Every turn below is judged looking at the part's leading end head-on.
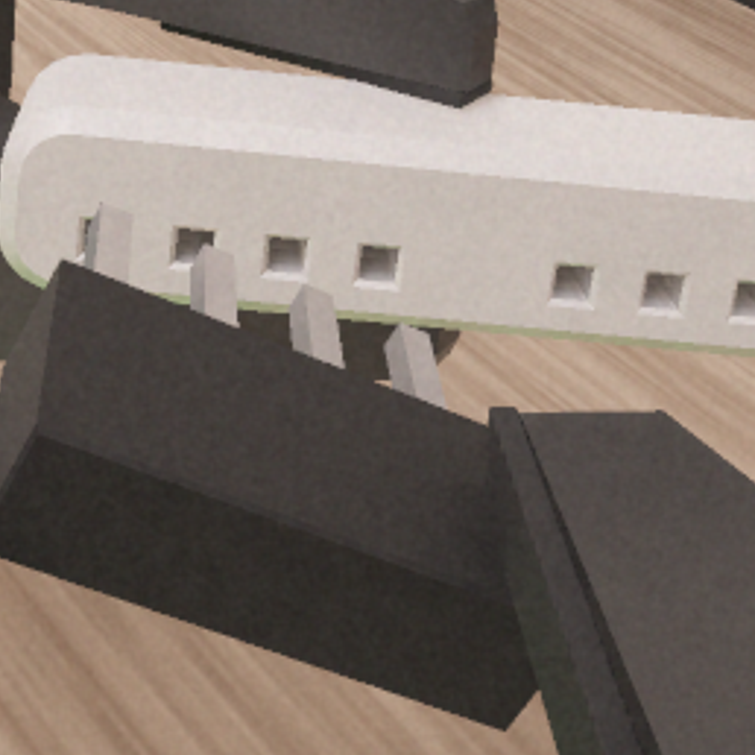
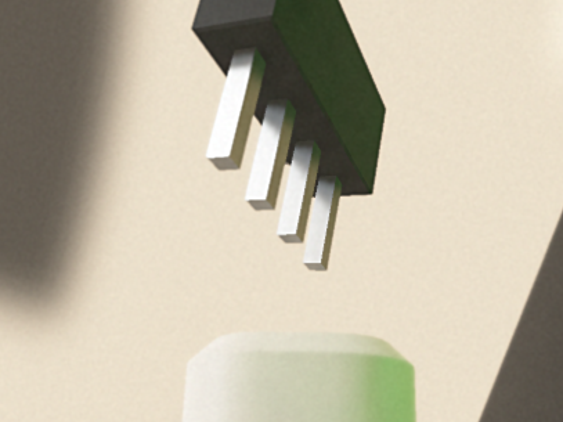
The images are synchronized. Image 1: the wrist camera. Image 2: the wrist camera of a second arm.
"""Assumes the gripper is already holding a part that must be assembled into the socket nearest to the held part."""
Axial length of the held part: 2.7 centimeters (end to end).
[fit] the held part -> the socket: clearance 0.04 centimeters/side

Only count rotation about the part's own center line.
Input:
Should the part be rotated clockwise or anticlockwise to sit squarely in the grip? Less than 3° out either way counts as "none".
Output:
Clockwise
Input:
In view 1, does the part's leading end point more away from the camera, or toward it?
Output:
Away
